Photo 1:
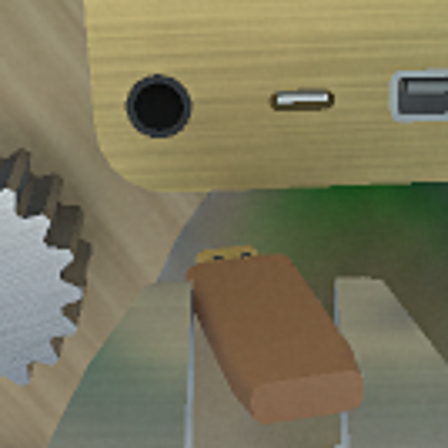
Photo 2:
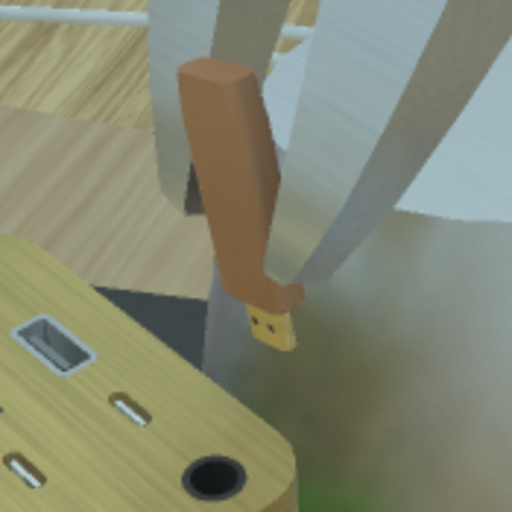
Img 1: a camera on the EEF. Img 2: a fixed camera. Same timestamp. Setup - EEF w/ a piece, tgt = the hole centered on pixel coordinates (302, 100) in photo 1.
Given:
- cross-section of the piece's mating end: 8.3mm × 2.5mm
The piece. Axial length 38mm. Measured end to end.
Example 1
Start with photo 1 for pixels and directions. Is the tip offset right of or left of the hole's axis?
Left
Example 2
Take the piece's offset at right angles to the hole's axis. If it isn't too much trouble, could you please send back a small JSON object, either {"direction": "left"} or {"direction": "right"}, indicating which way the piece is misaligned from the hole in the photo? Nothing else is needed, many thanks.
{"direction": "left"}
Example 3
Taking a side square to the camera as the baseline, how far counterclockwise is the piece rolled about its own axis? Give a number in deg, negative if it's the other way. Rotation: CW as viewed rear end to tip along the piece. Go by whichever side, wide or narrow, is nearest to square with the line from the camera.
-26
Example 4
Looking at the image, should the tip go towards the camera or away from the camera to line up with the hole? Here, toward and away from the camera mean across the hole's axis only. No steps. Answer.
Towards
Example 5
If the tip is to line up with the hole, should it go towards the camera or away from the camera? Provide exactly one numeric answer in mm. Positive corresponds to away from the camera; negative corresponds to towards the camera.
-18.2
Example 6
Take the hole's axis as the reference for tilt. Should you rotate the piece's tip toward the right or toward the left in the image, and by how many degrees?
Toward the right, 14°
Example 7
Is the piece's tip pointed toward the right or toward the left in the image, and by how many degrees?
Toward the left, 14°
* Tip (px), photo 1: (226, 255)
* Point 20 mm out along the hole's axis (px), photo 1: (308, 150)
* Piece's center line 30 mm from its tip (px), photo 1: (287, 361)
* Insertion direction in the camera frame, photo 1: [-0.01, -0.37, 0.93]
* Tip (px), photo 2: (274, 341)
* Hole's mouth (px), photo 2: (130, 408)
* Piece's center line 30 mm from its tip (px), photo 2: (228, 133)
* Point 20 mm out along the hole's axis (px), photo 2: (112, 294)
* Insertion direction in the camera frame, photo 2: [0.06, 0.66, 0.75]
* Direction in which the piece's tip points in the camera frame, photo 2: [0.21, 0.77, 0.60]
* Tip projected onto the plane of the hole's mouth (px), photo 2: (277, 387)
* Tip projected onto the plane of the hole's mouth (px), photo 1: (227, 230)
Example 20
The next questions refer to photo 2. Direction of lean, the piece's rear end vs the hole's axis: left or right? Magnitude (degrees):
Left, 8 degrees
